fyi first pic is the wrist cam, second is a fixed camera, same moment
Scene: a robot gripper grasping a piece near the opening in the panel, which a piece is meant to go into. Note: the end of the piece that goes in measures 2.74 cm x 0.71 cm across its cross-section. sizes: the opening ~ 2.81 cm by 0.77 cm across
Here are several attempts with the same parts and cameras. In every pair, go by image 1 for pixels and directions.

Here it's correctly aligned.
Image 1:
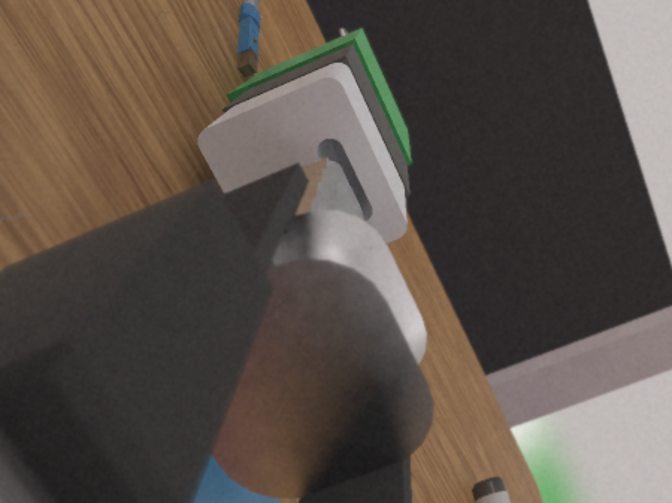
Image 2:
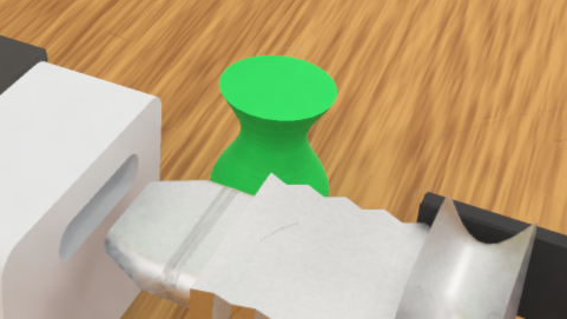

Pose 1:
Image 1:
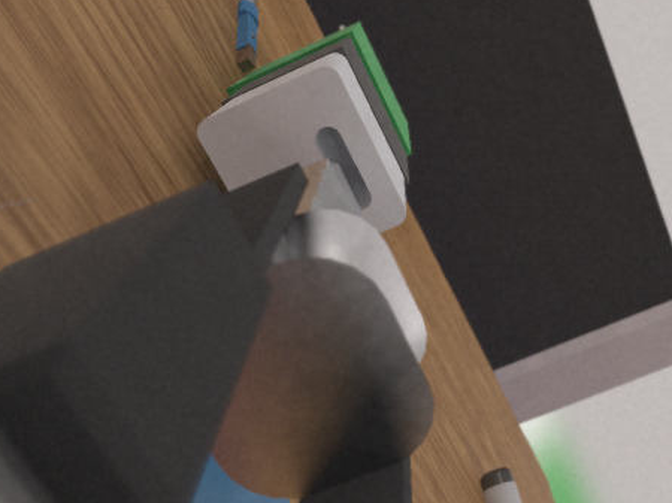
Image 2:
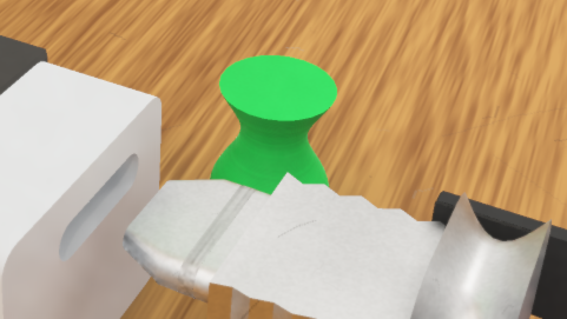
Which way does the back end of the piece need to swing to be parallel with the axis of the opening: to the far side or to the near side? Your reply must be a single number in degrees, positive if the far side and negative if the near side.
0

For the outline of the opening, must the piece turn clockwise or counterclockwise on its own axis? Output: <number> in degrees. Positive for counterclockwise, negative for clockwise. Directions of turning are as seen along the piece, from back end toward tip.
+1

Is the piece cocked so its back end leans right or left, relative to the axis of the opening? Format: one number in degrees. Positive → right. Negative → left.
0

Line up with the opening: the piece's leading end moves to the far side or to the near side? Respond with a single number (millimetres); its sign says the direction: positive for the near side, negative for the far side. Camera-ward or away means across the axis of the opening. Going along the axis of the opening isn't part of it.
+3.1

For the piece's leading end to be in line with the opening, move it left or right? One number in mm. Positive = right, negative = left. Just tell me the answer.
-1.1

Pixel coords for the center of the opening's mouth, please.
(343, 169)

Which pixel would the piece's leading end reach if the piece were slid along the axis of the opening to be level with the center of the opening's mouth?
(345, 179)

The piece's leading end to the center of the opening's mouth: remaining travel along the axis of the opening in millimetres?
7.8 mm
